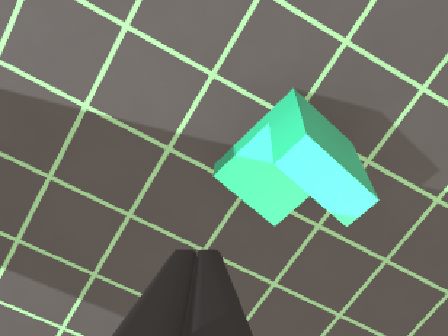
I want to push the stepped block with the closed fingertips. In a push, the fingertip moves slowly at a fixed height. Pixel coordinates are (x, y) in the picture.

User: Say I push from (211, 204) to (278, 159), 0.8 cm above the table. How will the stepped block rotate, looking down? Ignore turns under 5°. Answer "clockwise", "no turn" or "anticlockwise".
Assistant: no turn
